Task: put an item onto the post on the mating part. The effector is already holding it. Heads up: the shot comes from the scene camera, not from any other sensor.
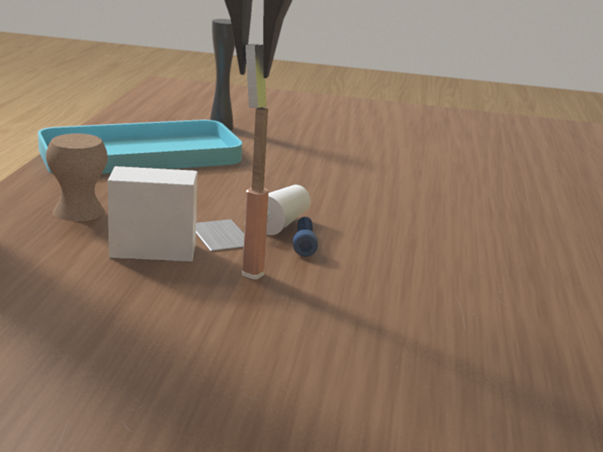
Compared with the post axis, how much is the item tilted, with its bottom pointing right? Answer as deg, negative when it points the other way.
5.8
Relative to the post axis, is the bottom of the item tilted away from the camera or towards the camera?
towards
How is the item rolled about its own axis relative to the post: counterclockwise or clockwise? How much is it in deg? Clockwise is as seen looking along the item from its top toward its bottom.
3.8° counterclockwise
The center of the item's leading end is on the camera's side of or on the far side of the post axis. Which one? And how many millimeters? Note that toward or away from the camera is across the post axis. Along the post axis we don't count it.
Hard to tell from this view: somewhere between 5.0 mm to the camera's side and 6.0 mm to the far side. I'd look again from closer, or from another side.
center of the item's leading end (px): (257, 106)
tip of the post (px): (261, 108)
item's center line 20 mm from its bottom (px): (256, 76)
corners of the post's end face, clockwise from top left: (255, 108), (260, 106), (268, 108), (263, 110)
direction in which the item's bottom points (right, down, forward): [0.04, 0.96, 0.27]
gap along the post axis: 1.1 mm
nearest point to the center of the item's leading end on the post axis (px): (262, 107)
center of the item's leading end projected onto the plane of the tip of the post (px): (257, 108)
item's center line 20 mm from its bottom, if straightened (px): (259, 76)
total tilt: 9.4°
